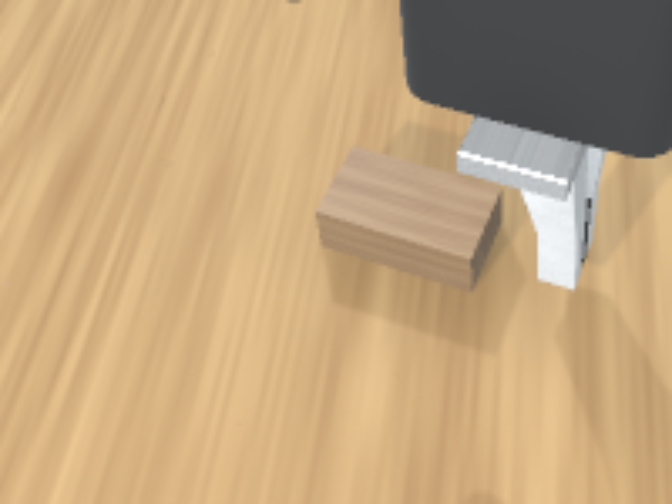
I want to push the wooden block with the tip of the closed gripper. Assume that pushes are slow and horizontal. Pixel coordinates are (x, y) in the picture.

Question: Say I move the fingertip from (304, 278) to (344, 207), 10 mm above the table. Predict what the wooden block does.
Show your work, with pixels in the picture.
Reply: In the picture, it goes mostly up.
The center of mass is at (410, 217).
The push's line passes left of the center of mass.
Pushing up, left of the center of mass, turns it clockwise.
Answer: It slides, and turns clockwise by about 30° (seen from above).
